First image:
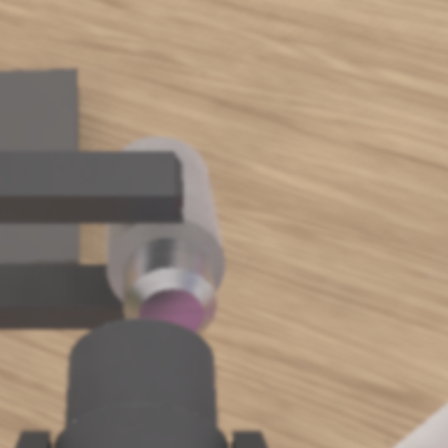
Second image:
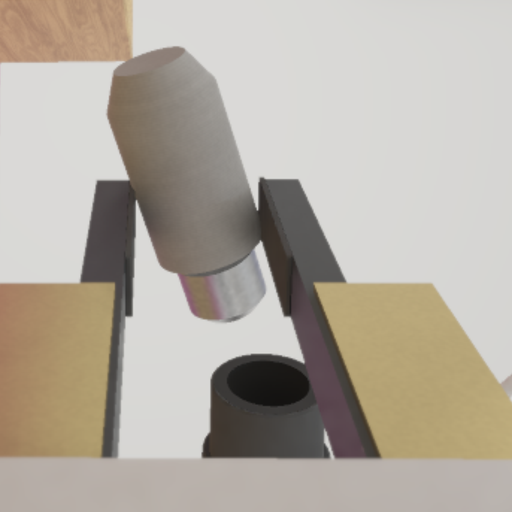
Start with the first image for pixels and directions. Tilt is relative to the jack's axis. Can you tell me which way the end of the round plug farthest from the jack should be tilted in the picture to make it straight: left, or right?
Right
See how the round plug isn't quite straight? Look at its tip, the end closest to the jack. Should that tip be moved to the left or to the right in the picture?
Left
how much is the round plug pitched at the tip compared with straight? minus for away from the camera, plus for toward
+18°
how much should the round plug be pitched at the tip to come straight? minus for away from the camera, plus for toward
-18°
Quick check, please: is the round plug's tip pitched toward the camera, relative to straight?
Yes
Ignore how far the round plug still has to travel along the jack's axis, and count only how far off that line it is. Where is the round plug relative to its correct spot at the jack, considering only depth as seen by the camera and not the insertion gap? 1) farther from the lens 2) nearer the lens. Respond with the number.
1
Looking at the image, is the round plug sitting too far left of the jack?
No
